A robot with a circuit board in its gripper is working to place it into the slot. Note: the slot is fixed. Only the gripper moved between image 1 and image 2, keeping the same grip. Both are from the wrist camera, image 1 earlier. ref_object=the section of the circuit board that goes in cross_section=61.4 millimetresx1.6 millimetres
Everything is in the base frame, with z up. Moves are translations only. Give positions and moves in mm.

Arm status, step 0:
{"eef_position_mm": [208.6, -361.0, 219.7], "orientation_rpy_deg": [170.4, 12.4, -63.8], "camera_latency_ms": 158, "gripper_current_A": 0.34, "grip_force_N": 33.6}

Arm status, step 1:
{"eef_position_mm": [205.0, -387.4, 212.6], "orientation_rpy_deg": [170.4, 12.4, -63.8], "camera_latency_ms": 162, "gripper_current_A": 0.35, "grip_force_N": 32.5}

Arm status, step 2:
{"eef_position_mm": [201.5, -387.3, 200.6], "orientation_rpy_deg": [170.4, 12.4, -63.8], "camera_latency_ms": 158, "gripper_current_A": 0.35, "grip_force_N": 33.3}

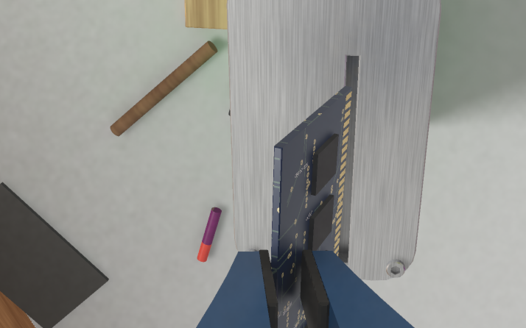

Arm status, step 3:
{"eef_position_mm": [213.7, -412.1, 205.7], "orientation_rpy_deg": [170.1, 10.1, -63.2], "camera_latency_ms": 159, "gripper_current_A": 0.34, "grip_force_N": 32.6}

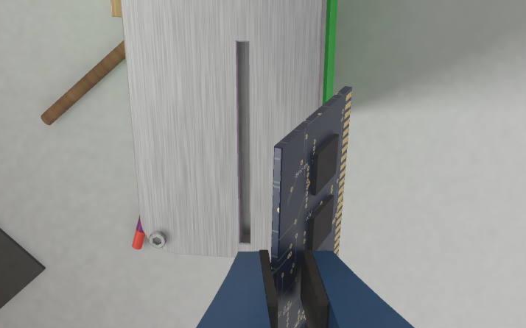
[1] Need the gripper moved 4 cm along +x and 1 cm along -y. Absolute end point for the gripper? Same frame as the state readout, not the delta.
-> [253.7, -422.1, 205.7]

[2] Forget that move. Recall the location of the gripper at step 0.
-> [208.6, -361.0, 219.7]

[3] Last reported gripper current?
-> 0.34 A
